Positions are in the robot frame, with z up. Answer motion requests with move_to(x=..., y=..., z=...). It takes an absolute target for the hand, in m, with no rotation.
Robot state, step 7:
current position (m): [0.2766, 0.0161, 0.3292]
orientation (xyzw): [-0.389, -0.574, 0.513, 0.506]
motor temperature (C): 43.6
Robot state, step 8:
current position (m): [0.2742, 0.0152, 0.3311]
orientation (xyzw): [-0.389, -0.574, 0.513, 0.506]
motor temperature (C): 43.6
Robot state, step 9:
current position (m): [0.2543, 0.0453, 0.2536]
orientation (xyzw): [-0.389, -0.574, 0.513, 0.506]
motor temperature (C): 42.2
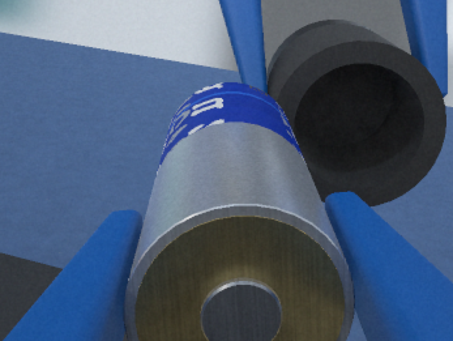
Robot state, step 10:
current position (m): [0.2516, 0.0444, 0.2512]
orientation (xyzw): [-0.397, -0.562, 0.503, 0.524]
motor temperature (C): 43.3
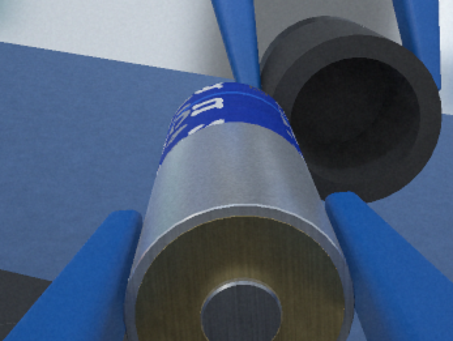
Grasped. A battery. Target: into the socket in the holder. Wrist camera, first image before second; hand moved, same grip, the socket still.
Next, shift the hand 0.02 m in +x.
move_to(x=0.2716, y=0.0444, z=0.2512)
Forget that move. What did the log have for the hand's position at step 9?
[0.2543, 0.0453, 0.2536]
